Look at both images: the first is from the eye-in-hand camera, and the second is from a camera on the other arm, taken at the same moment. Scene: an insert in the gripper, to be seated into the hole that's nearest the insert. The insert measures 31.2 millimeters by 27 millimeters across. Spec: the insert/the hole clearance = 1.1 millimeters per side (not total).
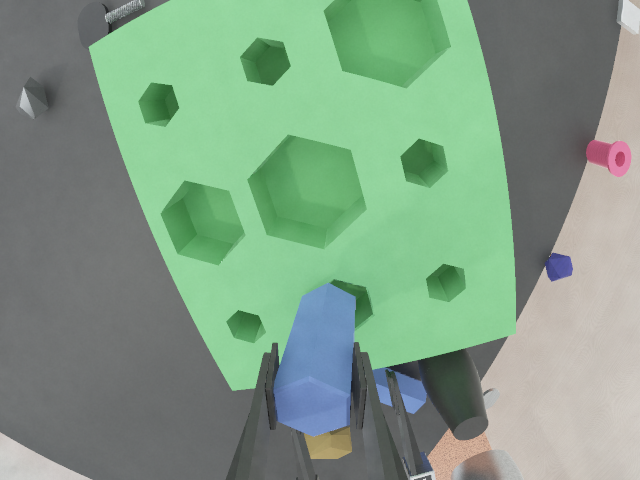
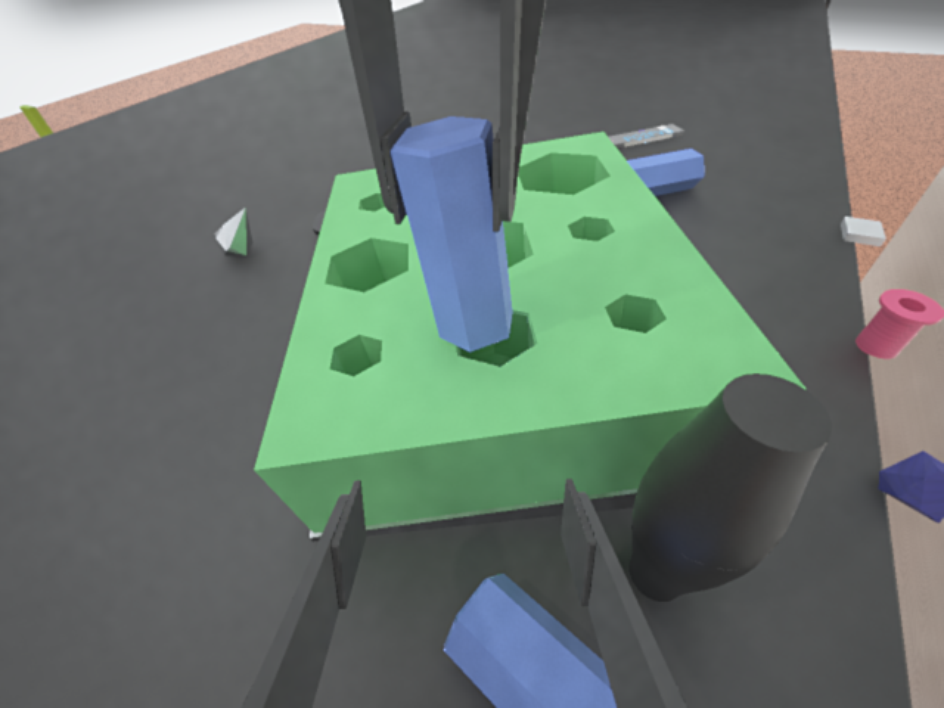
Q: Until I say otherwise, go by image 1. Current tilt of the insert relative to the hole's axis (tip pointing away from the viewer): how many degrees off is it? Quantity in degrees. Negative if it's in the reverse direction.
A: 3
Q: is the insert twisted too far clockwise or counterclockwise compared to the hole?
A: clockwise
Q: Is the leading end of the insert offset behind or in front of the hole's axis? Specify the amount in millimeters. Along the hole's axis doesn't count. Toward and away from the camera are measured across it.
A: In front, 1 mm
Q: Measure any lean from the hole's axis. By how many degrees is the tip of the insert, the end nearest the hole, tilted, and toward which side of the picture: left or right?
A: 2° to the right
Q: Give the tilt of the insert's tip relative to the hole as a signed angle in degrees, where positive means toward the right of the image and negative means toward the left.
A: +2°
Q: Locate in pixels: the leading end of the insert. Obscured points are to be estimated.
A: (329,308)
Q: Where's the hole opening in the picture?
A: (342,308)
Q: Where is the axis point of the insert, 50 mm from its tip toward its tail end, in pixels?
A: (318,369)
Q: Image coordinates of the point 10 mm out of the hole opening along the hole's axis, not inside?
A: (342,318)
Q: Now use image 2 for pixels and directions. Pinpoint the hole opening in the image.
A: (494,333)
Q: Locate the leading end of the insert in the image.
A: (477,326)
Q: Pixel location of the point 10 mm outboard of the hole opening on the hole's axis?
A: (492,315)
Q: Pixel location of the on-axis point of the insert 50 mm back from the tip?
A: (455,208)
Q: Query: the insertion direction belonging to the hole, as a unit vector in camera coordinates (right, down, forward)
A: [0.12, 0.69, 0.72]
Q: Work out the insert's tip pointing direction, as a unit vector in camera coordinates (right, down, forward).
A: [0.15, 0.72, 0.67]
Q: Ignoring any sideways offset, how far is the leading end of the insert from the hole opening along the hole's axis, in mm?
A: 3 mm
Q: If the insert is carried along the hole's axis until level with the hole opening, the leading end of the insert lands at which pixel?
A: (477,331)
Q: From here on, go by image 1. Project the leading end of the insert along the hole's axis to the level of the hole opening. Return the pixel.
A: (329,306)
